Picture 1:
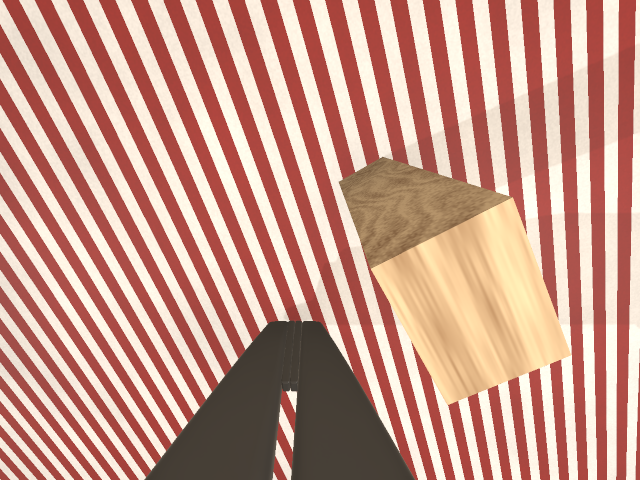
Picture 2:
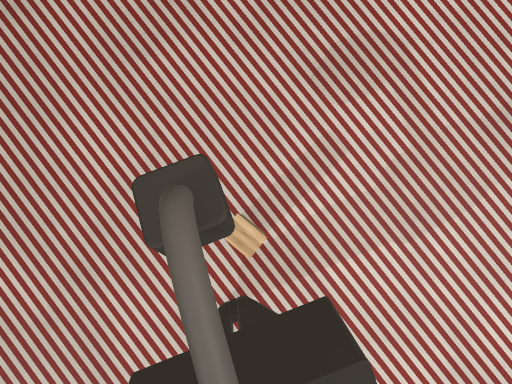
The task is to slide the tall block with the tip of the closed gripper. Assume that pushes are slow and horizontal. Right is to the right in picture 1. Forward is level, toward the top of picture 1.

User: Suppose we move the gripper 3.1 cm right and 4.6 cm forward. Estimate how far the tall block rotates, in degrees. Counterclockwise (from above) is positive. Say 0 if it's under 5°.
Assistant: 51

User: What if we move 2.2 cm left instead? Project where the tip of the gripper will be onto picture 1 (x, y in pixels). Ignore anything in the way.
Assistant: (235, 324)
